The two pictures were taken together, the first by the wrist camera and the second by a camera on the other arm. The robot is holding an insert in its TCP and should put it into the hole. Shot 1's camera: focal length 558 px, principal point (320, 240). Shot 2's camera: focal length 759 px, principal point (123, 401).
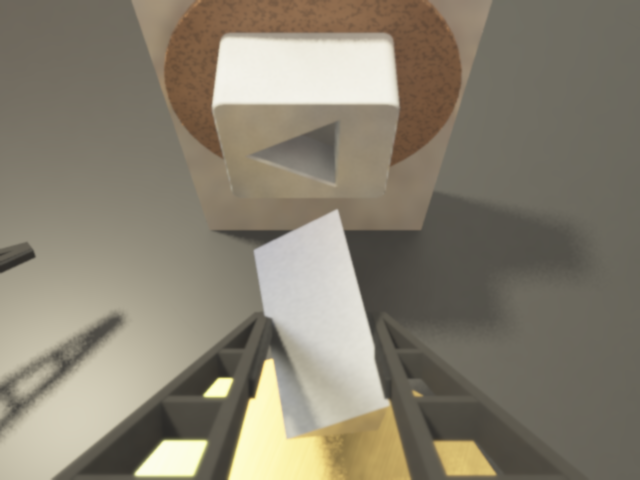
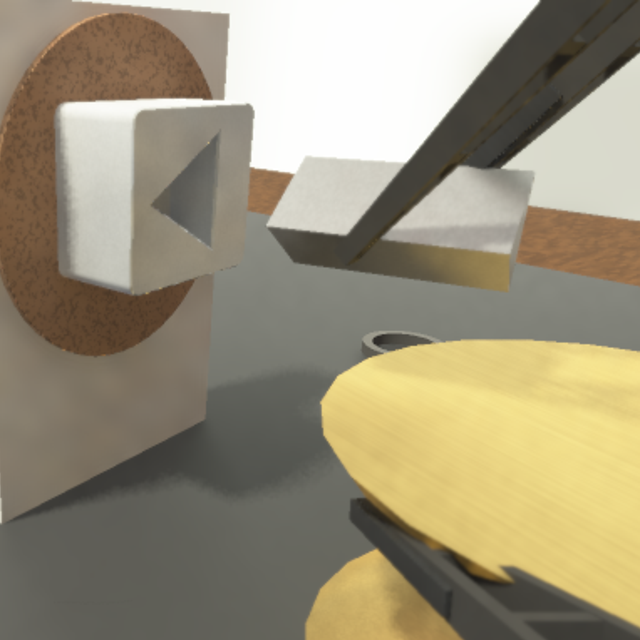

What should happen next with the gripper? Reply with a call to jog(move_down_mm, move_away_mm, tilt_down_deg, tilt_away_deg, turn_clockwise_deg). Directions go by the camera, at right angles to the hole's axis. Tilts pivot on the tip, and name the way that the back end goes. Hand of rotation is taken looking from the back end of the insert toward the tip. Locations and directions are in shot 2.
jog(-1.1, -1.0, 2, -11, 0)
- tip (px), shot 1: (309, 240)
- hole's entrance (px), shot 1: (307, 156)
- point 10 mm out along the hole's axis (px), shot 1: (306, 185)
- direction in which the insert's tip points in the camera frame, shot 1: [-0.20, -0.85, 0.48]
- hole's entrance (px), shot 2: (195, 196)
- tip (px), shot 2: (289, 215)
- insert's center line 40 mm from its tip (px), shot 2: (471, 235)
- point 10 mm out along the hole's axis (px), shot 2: (228, 201)
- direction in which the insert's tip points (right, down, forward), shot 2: [-0.86, -0.22, 0.46]
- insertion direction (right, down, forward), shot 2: [-0.74, -0.29, 0.61]
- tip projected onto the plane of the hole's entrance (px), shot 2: (197, 201)
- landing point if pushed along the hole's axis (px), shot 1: (309, 159)
